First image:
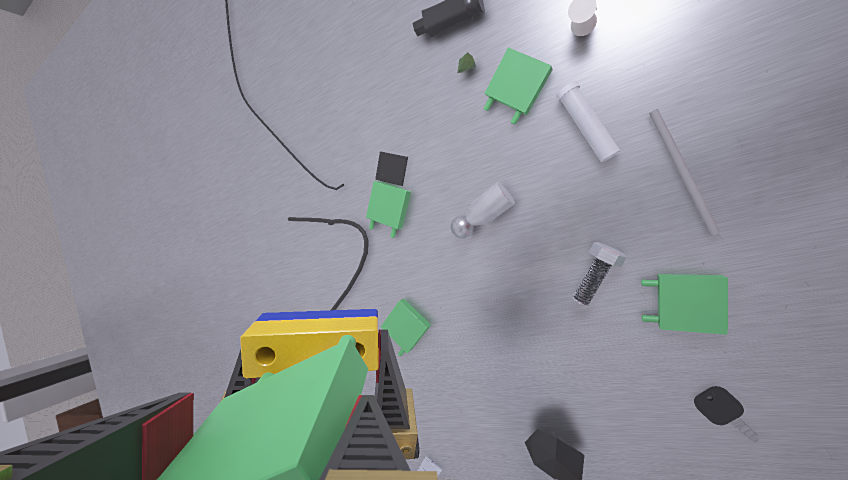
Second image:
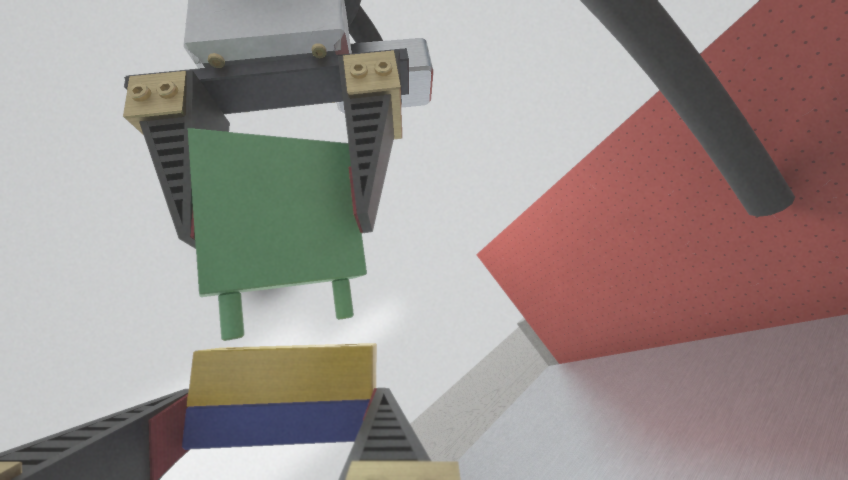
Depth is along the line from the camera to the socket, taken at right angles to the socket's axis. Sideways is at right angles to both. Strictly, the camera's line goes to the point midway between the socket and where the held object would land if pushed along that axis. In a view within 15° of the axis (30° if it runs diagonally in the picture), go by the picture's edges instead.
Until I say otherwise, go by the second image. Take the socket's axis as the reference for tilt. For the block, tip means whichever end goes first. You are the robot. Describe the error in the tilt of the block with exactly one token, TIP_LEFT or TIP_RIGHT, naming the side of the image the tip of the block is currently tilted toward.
TIP_RIGHT

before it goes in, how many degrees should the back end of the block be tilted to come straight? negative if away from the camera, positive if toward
-3°
